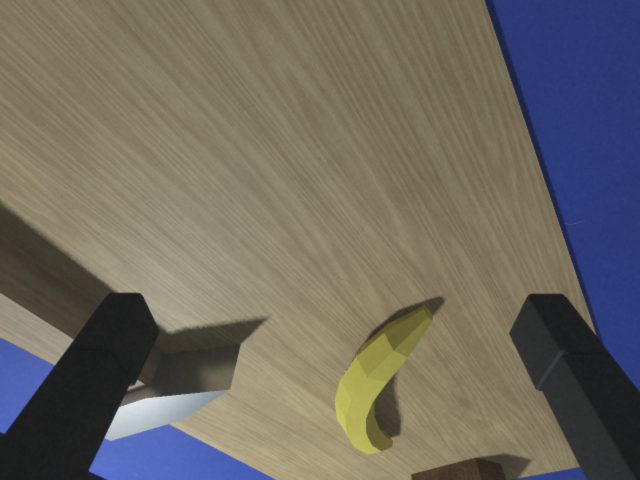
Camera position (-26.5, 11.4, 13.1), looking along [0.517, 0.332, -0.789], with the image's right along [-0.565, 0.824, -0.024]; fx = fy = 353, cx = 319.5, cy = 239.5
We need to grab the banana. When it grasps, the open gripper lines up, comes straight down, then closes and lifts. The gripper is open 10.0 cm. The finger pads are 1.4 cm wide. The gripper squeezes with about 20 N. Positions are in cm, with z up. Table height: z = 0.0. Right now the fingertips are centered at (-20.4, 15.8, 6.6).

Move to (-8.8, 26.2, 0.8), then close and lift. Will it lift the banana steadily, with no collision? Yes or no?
Yes

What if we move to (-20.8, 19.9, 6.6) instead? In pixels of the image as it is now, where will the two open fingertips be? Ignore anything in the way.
(285, 356) and (615, 359)

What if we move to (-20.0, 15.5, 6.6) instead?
(135, 315) and (495, 317)

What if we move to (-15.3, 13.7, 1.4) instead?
(115, 265) and (337, 265)

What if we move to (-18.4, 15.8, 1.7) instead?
(183, 247) and (424, 247)

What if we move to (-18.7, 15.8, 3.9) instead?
(167, 279) and (443, 279)

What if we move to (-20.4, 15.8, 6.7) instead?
(151, 314) and (517, 316)

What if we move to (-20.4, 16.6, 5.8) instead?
(187, 299) and (520, 300)

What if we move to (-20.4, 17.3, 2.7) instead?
(231, 247) and (497, 247)
